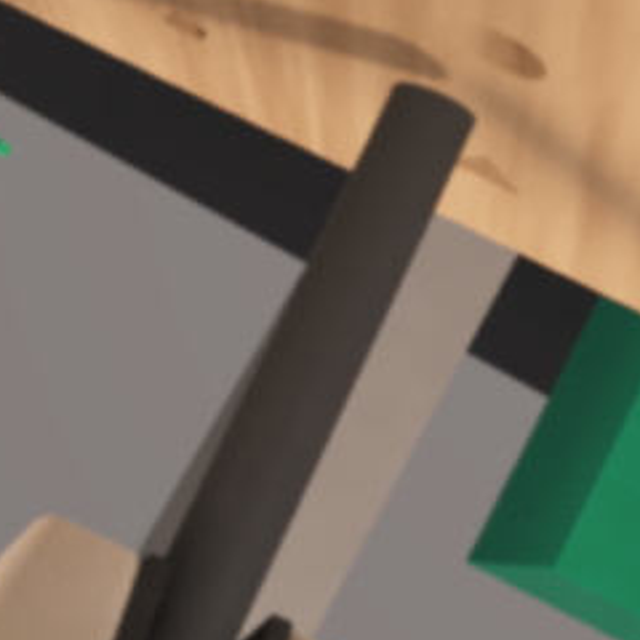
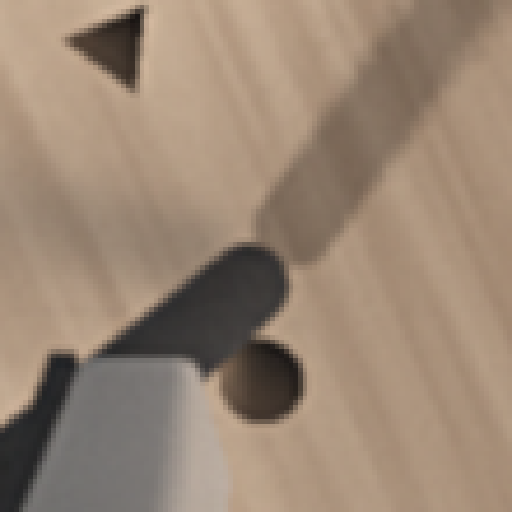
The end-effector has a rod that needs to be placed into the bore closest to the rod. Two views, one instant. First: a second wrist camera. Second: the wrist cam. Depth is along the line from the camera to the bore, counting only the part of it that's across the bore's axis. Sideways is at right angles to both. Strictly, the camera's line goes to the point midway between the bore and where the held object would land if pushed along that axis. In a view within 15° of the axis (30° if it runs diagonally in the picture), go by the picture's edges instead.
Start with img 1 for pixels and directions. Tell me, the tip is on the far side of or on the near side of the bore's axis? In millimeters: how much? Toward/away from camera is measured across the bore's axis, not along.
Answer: 6.9 mm to the far side
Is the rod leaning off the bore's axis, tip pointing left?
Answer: yes
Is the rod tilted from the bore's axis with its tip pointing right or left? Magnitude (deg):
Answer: 4° left
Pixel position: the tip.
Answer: (434, 104)
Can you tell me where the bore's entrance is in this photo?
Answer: (501, 51)
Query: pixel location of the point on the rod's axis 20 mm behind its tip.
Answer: (287, 415)
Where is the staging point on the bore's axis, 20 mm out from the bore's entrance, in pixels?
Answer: (326, 362)
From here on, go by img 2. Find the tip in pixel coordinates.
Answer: (249, 283)
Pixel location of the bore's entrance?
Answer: (261, 381)
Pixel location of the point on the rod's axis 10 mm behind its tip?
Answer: (190, 333)
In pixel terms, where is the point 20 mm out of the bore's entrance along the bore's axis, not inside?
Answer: (165, 497)
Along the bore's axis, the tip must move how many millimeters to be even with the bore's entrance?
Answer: 2.5 mm
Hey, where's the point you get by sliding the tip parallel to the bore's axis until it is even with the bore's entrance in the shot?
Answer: (259, 272)
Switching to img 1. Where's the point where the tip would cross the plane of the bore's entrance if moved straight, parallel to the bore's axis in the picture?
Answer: (455, 68)
